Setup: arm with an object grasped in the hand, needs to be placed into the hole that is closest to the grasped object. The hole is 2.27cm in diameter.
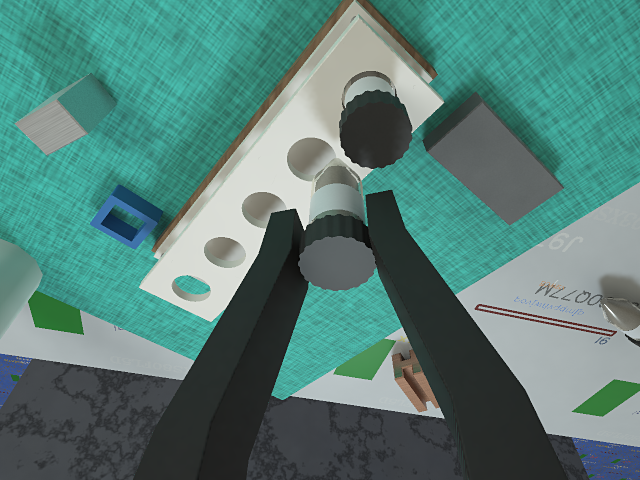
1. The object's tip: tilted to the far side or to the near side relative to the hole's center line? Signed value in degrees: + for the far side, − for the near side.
-2

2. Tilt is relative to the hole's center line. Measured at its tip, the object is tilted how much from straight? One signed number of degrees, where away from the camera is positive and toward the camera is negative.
-2°

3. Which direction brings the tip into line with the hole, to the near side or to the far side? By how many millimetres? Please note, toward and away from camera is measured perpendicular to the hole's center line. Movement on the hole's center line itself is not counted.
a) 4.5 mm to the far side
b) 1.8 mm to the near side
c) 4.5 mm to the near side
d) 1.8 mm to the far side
a

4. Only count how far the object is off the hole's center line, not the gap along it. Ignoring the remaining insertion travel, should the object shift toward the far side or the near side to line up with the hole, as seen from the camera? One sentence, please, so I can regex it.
It should shift toward the far side.

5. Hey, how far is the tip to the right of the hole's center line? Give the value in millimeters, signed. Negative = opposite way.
11.1

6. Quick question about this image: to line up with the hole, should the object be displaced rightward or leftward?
It should be displaced leftward.

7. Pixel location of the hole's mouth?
(311, 160)

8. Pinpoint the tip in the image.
(336, 163)

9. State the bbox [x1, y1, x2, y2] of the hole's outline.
[286, 137, 336, 181]

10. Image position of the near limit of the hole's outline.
(311, 137)

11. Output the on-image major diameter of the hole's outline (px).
50

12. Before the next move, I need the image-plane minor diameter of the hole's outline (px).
44

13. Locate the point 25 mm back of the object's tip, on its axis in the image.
(336, 197)

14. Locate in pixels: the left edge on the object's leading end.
(330, 162)

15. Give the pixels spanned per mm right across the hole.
2.2

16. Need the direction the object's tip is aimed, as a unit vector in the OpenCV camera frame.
[0.01, -0.68, 0.74]

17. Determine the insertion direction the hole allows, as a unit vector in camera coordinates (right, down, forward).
[0.00, -0.65, 0.76]

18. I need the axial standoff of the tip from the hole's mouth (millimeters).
9.6

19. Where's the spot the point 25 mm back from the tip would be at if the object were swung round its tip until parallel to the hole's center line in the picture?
(337, 195)

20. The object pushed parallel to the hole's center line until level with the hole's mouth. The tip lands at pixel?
(336, 152)
